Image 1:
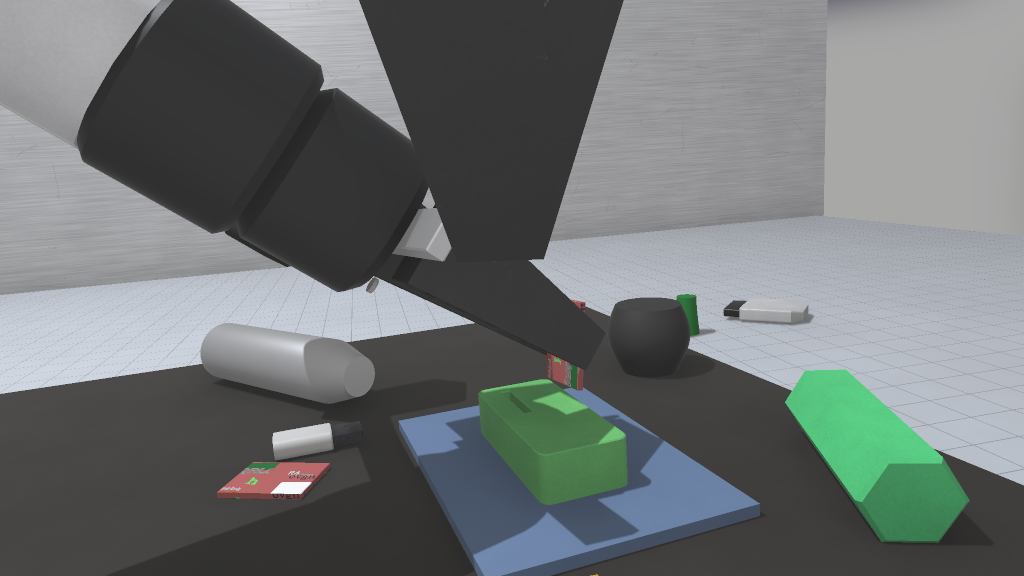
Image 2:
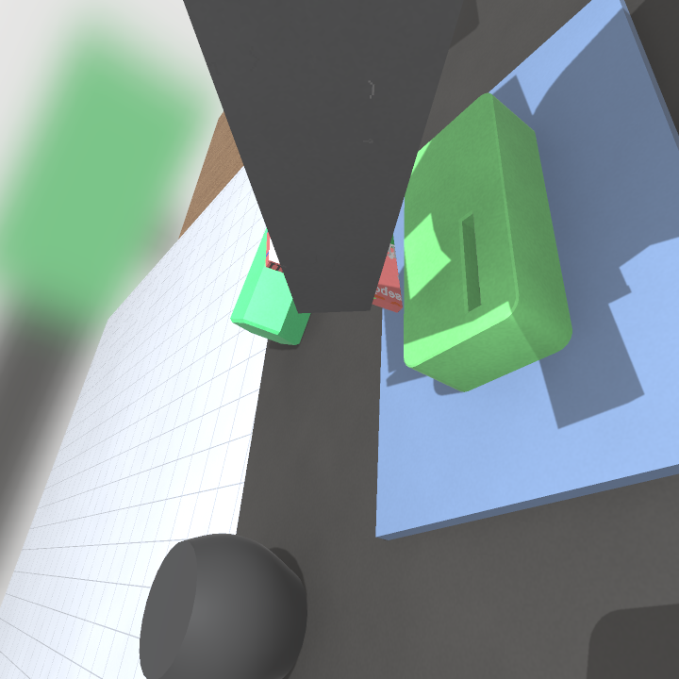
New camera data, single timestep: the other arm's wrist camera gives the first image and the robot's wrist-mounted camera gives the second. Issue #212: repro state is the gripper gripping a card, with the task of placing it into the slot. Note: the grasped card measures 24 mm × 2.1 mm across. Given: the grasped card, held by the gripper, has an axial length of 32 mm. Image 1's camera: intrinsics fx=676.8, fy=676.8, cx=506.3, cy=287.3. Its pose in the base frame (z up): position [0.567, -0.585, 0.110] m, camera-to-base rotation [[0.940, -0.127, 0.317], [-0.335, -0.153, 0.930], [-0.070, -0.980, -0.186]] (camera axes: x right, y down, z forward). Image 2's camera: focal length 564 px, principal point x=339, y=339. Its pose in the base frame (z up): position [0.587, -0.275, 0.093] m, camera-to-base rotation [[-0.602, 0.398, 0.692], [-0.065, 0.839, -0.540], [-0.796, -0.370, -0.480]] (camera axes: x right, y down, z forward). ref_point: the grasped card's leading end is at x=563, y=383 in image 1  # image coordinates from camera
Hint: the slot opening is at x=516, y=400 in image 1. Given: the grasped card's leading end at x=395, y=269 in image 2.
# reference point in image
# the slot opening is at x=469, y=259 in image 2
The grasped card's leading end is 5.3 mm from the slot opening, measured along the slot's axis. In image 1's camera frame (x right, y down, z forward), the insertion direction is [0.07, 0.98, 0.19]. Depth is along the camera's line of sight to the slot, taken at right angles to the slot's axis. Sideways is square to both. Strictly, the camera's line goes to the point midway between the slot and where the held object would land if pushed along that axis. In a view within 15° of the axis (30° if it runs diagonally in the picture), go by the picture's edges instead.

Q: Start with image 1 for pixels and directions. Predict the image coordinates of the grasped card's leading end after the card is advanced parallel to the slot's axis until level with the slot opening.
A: x=564, y=396

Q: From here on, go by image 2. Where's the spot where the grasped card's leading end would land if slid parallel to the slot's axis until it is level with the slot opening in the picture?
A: x=412, y=279

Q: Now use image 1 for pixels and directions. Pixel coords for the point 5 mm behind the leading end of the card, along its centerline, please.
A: x=564, y=370

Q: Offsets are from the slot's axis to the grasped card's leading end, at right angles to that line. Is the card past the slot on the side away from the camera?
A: Yes

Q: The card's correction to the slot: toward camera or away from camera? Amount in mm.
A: Toward camera, 1.6 mm.

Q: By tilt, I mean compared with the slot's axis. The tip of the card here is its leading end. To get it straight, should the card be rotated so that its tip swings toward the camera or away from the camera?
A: Away from the camera

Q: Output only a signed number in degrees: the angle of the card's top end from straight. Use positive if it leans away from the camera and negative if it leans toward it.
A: 6

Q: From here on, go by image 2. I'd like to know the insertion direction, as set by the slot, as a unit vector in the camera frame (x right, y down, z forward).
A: [0.80, 0.37, 0.48]

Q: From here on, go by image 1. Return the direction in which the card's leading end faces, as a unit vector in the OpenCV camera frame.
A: [-0.02, 1.00, 0.09]

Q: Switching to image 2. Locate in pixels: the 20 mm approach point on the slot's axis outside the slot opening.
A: x=398, y=214

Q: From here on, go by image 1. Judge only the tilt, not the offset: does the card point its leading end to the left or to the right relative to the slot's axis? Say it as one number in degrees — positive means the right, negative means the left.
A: -5

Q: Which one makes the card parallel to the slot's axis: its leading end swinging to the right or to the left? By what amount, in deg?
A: Right, 5°

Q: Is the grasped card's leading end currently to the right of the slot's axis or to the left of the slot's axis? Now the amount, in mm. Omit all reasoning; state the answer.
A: Right, 18.0 mm

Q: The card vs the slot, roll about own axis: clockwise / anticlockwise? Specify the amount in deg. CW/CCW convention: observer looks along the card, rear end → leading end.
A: Anticlockwise, 5°
